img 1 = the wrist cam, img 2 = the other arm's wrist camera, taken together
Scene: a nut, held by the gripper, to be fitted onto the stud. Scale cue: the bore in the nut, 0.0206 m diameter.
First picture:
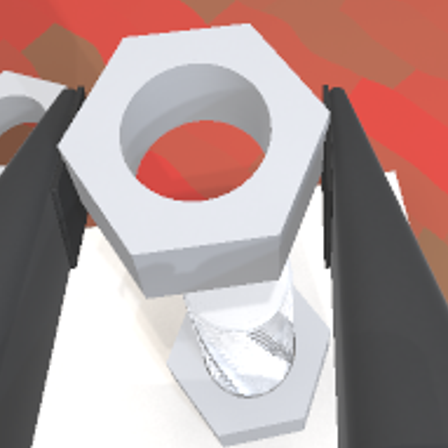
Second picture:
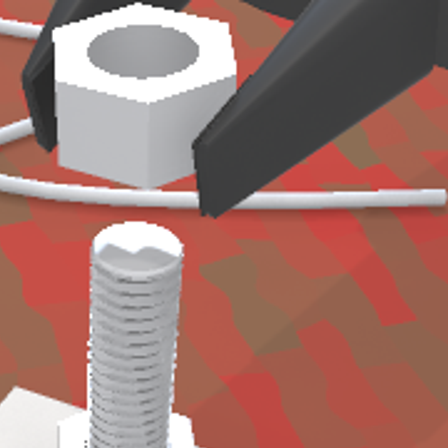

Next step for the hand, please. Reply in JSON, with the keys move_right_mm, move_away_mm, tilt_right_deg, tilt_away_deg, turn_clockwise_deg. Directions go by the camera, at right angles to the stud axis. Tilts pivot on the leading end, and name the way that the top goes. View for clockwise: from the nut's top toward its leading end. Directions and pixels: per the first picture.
{"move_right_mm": 2.2, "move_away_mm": -5.7, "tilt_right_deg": -2, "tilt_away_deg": -2, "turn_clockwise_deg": 0}
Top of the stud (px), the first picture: (235, 271)
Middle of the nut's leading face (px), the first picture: (203, 182)
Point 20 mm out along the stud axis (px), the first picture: (228, 232)
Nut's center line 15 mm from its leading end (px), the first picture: (196, 135)
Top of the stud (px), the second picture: (137, 246)
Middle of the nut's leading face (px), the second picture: (143, 137)
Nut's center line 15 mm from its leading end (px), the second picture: (143, 61)
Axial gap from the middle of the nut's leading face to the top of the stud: 27.7 mm
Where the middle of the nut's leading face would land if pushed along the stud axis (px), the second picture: (137, 262)
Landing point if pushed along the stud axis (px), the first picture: (216, 242)
